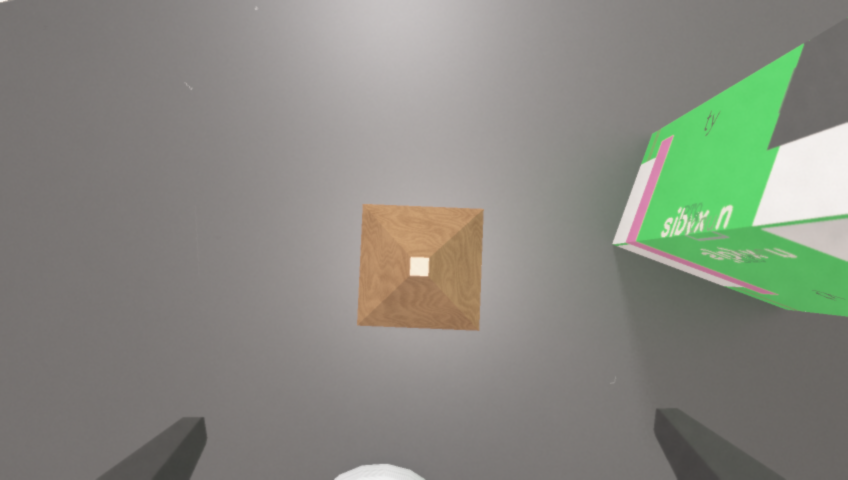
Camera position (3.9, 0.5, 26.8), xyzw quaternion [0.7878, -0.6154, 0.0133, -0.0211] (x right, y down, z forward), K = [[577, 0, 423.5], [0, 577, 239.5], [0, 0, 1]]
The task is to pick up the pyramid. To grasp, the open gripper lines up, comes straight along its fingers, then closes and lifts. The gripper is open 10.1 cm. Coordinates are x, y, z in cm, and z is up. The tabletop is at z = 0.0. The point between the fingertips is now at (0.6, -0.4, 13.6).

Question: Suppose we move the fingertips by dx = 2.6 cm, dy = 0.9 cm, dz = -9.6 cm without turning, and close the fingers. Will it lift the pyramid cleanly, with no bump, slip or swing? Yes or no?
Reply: No
